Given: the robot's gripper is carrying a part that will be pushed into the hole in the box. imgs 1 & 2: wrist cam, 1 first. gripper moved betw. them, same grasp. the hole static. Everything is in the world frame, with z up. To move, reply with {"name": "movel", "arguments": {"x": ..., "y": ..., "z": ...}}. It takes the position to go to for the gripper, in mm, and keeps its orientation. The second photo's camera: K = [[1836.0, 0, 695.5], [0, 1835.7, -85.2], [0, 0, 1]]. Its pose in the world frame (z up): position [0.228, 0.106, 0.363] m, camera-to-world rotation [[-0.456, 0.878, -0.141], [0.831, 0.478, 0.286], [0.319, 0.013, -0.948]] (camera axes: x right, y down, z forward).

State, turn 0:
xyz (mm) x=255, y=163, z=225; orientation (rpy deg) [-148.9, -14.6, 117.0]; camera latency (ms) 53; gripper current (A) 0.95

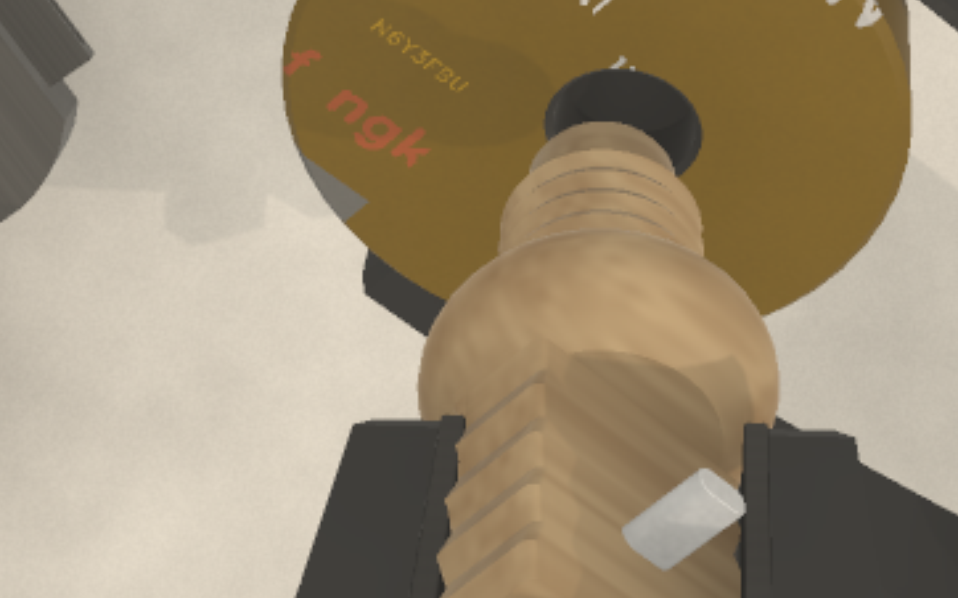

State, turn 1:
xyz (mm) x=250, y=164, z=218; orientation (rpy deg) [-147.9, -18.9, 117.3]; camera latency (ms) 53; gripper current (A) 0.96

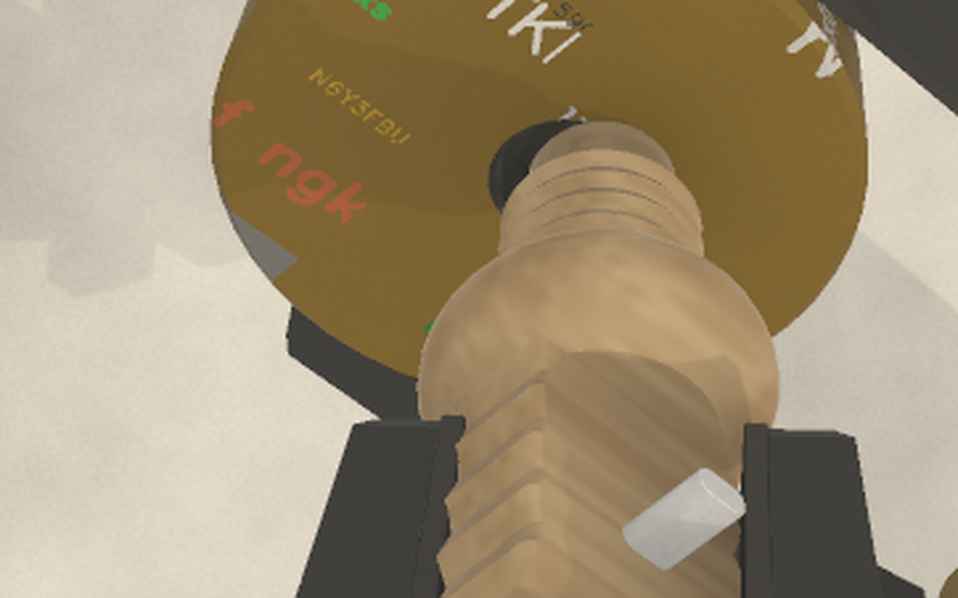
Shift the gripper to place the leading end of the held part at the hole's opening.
{"name": "movel", "arguments": {"x": 252, "y": 162, "z": 215}}
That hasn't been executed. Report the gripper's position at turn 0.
x=255, y=163, z=225
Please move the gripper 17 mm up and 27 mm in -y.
{"name": "movel", "arguments": {"x": 250, "y": 137, "z": 235}}
